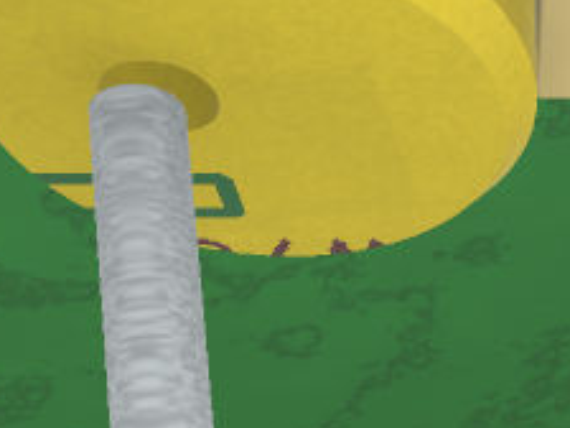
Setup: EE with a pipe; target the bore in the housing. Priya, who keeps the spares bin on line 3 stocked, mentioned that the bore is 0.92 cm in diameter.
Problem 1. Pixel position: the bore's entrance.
(159, 98)
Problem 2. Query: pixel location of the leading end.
(137, 114)
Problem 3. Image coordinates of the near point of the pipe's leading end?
(138, 84)
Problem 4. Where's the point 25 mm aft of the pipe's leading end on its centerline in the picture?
(161, 421)
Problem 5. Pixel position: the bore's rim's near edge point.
(162, 62)
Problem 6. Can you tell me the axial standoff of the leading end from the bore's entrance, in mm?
2.1 mm
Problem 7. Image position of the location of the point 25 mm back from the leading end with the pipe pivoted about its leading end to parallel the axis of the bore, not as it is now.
(121, 425)
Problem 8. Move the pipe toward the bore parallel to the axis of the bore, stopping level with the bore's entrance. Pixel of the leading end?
(139, 89)
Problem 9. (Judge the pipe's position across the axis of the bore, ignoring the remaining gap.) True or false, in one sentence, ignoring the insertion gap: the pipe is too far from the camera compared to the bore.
False, it is not too far from the camera.
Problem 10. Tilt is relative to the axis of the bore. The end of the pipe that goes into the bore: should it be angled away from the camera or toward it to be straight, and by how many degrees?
Toward the camera, 3°
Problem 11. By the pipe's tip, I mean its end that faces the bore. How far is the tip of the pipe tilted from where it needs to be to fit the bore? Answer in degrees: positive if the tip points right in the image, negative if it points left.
-6°
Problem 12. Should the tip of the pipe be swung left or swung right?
It should be swung right.
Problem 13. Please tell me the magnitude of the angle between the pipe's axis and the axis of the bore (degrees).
7 deg
